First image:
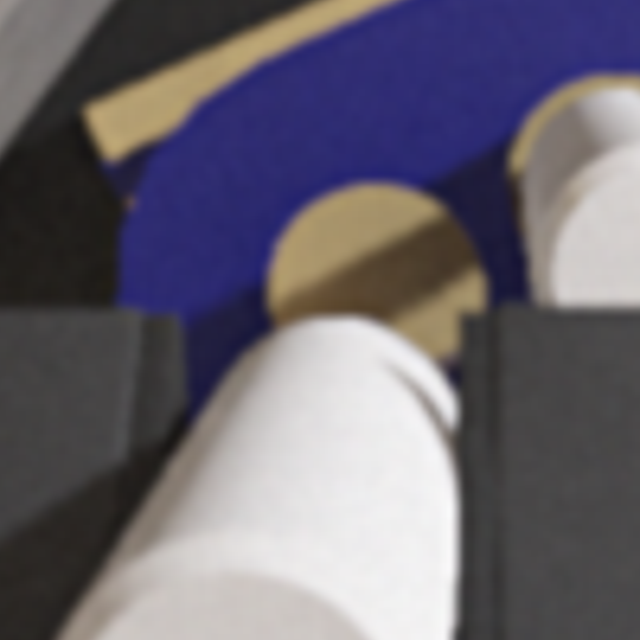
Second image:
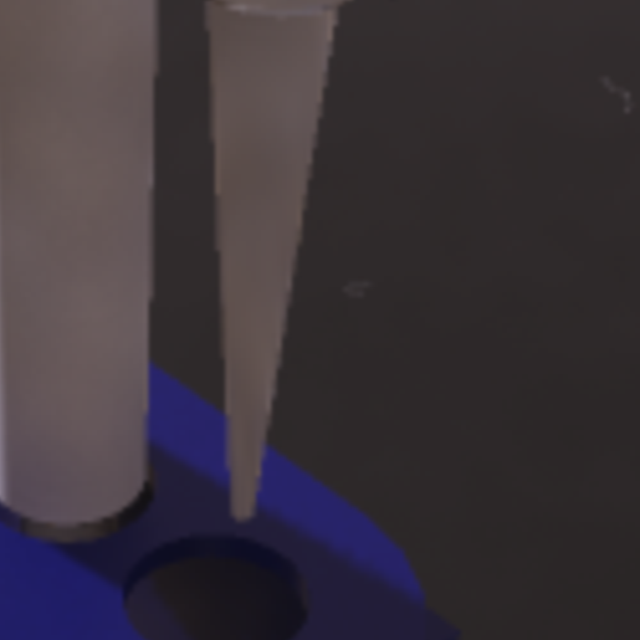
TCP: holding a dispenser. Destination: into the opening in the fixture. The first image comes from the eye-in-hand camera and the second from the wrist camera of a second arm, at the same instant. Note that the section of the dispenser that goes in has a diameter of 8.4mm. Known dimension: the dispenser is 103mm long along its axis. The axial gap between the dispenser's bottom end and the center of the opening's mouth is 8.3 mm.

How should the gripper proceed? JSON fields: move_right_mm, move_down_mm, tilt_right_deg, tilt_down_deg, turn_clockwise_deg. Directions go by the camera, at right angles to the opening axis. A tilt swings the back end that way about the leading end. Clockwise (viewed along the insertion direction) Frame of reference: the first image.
{"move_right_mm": -0.1, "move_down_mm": -1.7, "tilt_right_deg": 0, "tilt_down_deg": 0, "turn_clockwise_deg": 0}
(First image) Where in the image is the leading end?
(371, 333)
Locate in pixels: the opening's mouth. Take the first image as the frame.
(375, 293)
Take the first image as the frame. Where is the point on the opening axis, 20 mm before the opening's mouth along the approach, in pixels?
(362, 329)
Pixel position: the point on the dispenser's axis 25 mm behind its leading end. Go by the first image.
(353, 388)
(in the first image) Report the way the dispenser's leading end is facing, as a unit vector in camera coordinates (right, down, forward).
[0.00, -0.01, 1.00]
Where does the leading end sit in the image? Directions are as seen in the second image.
(242, 512)
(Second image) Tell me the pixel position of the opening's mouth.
(216, 597)
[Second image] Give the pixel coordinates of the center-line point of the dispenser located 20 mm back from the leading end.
(255, 295)
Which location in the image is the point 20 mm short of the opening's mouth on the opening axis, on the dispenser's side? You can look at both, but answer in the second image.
(227, 393)
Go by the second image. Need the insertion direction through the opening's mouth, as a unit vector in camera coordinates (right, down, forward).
[-0.07, 0.74, 0.67]
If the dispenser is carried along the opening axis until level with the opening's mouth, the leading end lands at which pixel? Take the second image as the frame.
(237, 592)
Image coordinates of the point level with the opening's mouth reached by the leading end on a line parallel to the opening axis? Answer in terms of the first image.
(376, 318)
